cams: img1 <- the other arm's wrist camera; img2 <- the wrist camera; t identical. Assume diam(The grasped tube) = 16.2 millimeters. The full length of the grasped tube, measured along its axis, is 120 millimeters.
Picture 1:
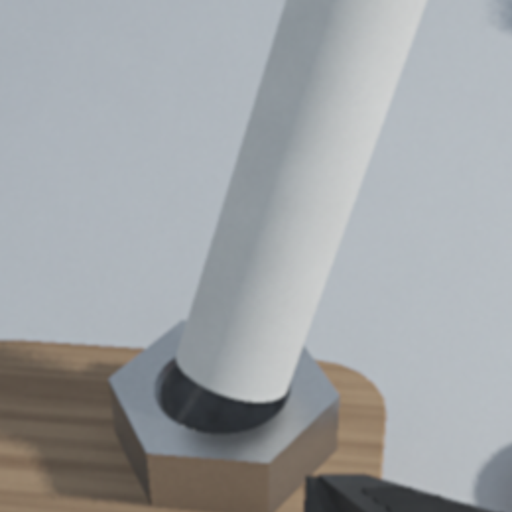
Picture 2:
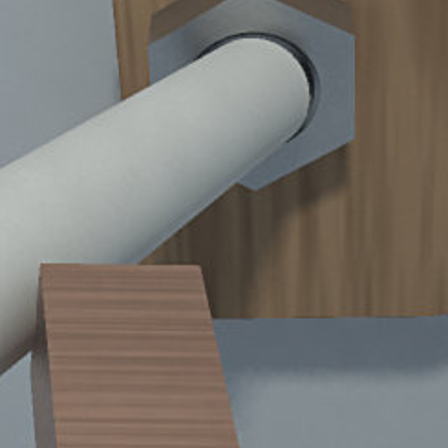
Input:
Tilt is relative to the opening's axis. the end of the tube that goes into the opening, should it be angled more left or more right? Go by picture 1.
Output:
right
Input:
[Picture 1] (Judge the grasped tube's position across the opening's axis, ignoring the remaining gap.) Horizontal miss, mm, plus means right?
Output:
1 mm
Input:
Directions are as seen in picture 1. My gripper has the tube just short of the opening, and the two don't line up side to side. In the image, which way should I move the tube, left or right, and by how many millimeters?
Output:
Left, 1 mm
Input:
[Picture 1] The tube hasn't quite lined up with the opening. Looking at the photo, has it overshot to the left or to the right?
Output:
It has overshot to the right.
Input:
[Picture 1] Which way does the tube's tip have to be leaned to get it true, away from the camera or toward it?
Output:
Away
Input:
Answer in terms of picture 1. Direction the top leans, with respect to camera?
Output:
Away from the camera.
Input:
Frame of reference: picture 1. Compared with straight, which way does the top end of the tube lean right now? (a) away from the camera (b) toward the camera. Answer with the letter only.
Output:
a
